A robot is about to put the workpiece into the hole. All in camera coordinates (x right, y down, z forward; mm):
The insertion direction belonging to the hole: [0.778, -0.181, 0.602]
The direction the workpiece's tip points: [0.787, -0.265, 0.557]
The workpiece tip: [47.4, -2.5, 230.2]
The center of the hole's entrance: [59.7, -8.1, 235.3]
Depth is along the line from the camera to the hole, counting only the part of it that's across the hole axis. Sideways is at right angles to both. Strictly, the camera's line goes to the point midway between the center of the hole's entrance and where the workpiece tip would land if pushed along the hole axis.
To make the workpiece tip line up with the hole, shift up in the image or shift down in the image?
Up
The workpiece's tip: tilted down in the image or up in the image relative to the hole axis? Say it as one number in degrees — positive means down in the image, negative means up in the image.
-4
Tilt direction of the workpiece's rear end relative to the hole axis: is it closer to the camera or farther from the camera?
Farther
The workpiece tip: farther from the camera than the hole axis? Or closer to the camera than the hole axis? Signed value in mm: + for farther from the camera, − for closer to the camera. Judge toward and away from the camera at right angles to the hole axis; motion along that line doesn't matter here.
4.0
